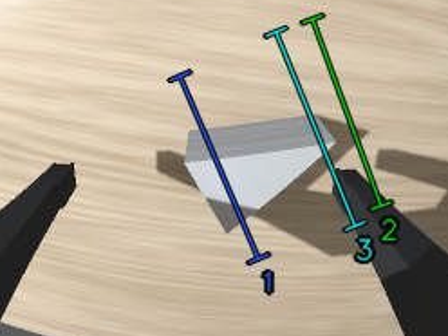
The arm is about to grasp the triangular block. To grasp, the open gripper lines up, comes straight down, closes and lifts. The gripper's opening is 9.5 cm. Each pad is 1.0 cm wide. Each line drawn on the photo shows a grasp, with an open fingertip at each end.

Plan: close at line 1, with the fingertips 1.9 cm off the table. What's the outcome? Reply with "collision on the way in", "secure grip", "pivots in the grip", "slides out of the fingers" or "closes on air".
secure grip
